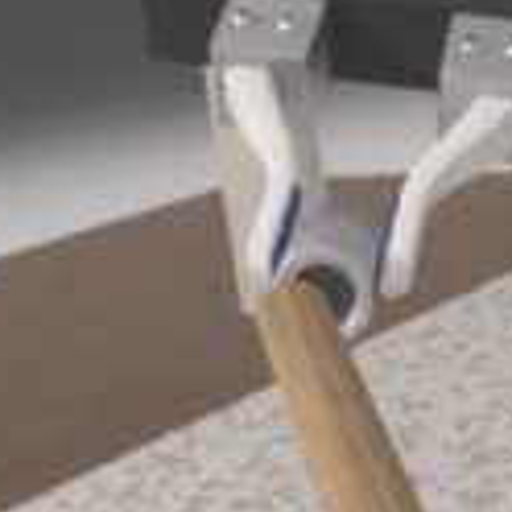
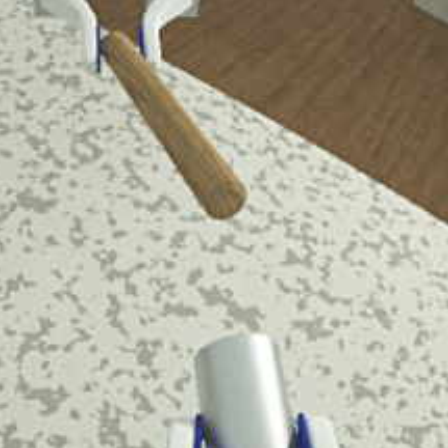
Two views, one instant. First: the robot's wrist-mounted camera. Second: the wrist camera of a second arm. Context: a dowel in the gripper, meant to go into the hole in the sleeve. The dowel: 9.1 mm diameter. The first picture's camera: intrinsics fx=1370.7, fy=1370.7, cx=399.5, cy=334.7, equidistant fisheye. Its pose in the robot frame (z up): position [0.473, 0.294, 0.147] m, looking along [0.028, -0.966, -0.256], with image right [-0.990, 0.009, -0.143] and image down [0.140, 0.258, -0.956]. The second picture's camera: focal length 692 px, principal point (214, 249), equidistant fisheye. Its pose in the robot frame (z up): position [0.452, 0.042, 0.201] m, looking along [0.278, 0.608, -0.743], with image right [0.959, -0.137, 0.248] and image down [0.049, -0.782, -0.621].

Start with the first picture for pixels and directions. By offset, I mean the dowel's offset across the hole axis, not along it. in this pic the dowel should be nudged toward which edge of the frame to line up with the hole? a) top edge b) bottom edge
b

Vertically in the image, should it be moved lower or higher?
Lower

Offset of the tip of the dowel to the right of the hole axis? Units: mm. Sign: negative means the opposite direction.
-2.3

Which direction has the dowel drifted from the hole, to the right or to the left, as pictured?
It has drifted to the left.

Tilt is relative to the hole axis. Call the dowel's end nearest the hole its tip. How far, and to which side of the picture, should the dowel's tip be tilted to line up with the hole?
13.7° to the right

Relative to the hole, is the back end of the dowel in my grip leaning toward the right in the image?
Yes

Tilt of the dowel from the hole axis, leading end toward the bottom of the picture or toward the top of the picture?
Up

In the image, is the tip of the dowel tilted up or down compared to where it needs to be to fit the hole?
up

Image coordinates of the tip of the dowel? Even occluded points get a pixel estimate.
(290, 308)

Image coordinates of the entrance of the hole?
(321, 299)

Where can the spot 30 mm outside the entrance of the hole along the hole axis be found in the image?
(309, 349)

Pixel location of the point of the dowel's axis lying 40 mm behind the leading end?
(360, 481)

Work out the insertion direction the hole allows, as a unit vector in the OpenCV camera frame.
[0.00, -0.23, 0.97]

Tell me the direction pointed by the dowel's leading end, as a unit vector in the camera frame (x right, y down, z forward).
[-0.24, -0.44, 0.86]

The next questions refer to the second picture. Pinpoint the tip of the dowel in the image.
(228, 204)

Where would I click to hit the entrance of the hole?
(236, 354)

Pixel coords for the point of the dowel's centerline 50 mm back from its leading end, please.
(147, 92)

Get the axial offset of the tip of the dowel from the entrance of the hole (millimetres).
29.7 mm

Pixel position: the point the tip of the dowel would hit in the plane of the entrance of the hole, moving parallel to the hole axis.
(253, 339)

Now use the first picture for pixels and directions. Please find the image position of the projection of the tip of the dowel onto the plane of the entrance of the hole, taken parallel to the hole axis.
(305, 265)

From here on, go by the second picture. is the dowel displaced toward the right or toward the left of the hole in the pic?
toward the right

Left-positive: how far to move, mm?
3.4 mm

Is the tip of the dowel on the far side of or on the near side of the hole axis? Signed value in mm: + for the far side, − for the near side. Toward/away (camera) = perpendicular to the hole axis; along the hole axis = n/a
-4.4

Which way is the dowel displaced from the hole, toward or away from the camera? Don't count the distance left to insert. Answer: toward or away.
toward
